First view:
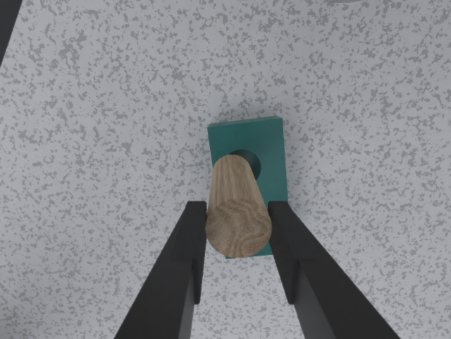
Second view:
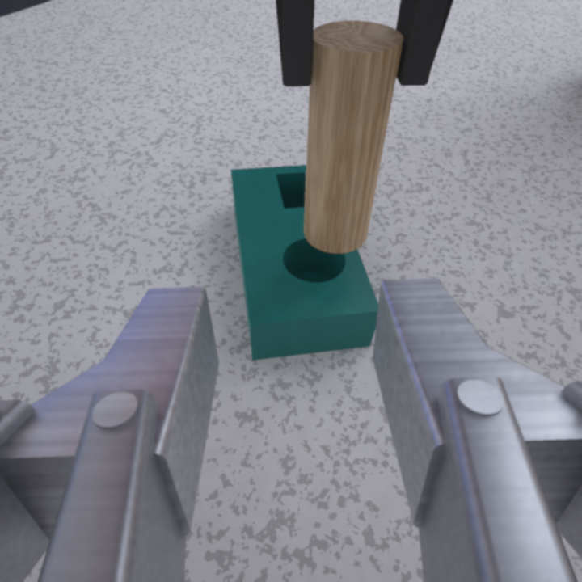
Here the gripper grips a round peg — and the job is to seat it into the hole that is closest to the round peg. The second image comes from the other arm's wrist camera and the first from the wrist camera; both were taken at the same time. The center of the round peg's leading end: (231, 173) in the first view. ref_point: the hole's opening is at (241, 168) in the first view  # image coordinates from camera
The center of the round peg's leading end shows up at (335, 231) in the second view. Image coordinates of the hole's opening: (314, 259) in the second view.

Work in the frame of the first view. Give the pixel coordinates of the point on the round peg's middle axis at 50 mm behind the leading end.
(236, 210)

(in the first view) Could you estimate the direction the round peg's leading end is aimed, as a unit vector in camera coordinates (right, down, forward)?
[0.00, -0.27, 0.96]

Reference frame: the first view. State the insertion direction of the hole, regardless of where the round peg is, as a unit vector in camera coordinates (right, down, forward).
[0.03, -0.25, 0.97]

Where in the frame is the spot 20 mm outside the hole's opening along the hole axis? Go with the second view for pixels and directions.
(318, 219)

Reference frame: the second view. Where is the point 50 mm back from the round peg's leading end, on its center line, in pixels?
(350, 95)

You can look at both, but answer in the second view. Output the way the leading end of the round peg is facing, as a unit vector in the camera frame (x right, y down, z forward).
[-0.01, 0.66, 0.75]

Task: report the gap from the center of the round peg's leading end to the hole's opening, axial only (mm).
15 mm

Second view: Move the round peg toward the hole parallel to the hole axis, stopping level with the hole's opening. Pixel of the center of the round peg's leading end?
(331, 260)

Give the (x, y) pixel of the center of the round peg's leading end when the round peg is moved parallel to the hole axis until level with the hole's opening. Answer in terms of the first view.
(231, 167)

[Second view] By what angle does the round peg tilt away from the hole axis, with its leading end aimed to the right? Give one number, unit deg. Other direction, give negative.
2

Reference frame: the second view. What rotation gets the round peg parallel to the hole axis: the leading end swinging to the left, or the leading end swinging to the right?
Left

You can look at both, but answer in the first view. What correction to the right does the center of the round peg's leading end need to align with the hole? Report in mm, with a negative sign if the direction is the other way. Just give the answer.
6

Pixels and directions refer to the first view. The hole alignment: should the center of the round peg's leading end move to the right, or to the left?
Right
